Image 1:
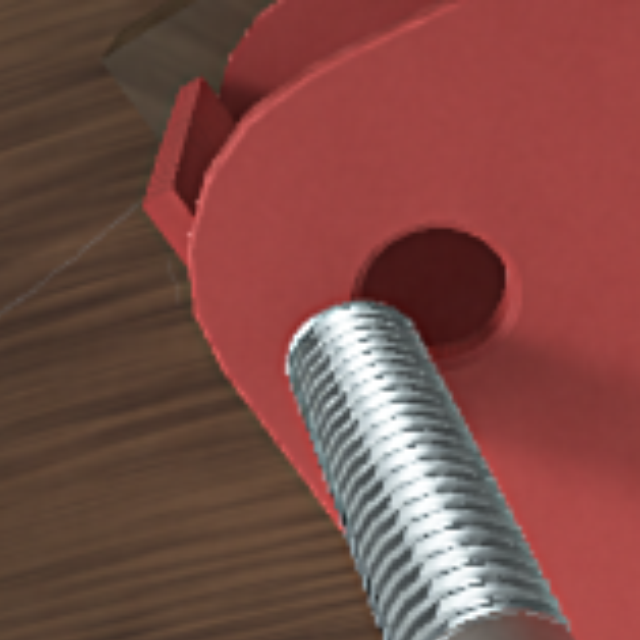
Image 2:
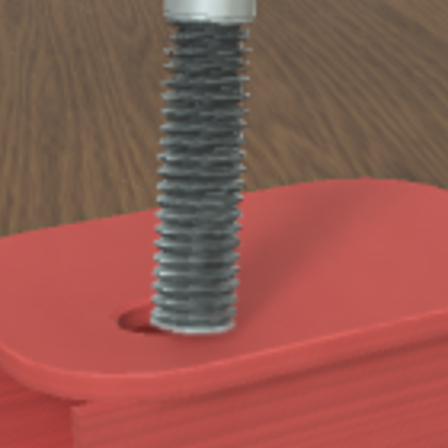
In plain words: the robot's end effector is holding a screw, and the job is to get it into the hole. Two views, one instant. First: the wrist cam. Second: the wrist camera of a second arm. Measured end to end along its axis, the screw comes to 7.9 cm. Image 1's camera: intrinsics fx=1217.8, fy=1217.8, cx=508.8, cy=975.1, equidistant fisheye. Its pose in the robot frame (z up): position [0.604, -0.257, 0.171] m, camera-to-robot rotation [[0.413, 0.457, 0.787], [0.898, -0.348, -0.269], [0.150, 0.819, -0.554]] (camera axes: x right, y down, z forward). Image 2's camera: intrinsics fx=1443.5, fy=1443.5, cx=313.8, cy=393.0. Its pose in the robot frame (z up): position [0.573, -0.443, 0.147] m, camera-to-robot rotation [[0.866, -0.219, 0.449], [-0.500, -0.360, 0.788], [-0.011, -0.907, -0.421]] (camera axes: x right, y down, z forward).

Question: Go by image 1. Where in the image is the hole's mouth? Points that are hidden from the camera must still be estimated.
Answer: (437, 299)
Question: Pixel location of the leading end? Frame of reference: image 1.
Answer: (351, 354)
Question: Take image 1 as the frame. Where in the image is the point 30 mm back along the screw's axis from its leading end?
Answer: (447, 570)
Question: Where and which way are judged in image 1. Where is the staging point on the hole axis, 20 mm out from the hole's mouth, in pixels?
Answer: (466, 406)
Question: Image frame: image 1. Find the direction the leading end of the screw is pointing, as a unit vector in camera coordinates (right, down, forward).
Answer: [-0.31, -0.84, 0.45]
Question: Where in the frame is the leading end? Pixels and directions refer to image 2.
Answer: (193, 325)
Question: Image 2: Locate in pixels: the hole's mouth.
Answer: (163, 314)
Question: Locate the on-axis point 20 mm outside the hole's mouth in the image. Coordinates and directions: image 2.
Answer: (154, 176)
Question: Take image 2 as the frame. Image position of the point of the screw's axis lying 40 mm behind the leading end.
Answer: (209, 22)
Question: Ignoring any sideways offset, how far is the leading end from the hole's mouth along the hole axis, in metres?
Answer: 0.0012 m
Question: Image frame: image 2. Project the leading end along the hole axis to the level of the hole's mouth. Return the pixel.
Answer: (193, 333)
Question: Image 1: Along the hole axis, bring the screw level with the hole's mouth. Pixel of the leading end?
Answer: (351, 349)
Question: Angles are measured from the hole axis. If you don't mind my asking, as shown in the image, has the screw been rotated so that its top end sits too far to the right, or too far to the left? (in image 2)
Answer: Its top end sits 6° too far to the right.
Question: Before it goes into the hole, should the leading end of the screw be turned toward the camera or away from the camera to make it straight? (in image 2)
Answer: away
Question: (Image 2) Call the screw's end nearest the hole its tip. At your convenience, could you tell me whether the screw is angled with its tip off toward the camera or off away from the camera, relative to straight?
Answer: Toward
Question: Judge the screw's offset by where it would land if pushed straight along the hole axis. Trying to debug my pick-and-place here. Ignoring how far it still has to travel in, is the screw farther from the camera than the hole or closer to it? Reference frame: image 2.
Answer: Closer
